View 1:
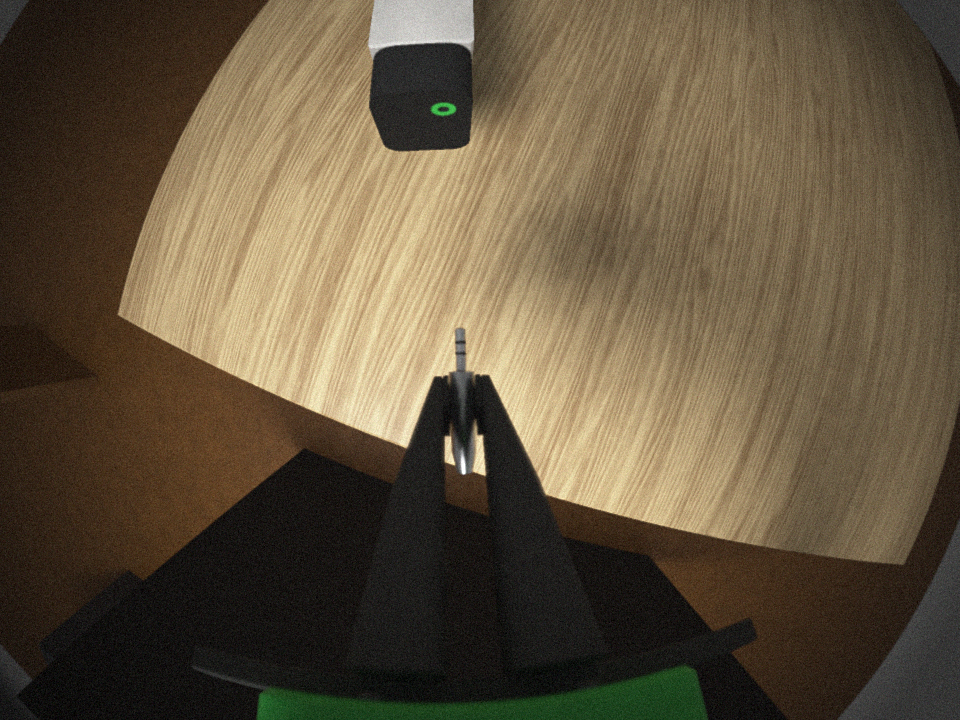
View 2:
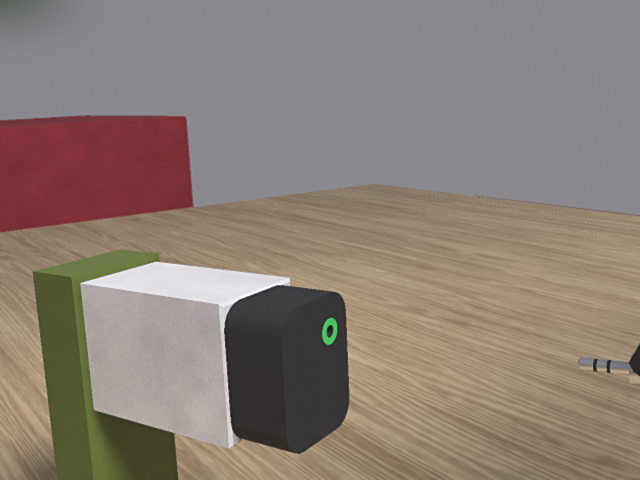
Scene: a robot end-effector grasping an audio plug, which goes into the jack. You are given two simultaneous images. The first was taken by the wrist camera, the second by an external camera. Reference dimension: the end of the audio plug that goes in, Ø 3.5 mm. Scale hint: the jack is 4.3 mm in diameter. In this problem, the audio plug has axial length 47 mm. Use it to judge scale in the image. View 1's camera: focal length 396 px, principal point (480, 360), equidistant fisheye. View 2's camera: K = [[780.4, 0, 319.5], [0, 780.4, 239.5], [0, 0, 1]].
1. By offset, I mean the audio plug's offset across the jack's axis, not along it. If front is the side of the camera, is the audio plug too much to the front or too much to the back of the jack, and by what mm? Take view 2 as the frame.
Too much to the back, 3.9 mm.
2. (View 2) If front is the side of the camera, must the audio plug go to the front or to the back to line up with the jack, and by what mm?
To the front, 3.9 mm.
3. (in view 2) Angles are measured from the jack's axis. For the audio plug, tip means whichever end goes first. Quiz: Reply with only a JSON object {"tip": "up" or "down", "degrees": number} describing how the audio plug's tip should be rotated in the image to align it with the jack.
{"tip": "up", "degrees": 3}
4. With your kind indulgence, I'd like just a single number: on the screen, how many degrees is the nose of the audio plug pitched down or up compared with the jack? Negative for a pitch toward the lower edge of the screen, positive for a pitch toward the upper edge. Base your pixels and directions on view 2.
-3°
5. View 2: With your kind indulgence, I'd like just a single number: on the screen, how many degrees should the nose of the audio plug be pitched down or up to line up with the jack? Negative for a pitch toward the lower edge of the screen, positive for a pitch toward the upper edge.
+3°
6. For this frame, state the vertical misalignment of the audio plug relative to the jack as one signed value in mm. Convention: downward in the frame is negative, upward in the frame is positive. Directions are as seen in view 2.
+2.1 mm
